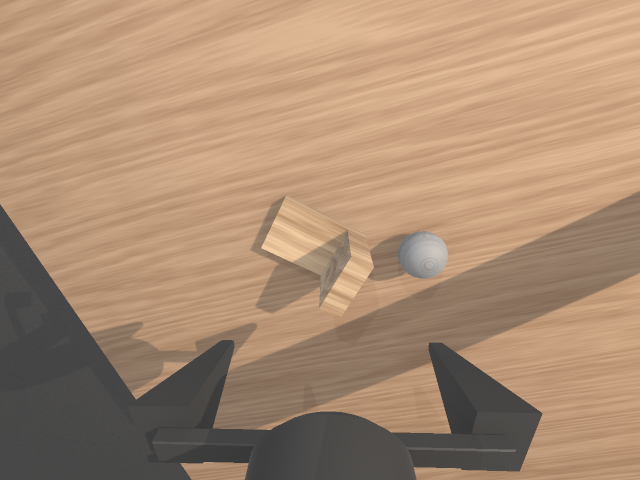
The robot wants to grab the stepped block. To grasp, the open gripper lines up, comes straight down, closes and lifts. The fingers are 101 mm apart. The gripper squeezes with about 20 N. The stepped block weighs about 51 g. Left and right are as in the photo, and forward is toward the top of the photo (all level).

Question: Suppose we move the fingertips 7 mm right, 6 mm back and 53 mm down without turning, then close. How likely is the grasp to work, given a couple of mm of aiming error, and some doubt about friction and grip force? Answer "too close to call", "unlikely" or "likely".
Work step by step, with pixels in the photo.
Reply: Open fingertips: (267, 296) and (415, 297)
Their height above the table: 68 mm
Way in: clear.
Between the pads: nothing. They close 7 mm short of it.
Answer: unlikely

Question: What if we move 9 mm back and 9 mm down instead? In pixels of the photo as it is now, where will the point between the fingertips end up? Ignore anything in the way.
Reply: (330, 346)

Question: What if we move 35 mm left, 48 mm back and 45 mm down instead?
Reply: (280, 350)
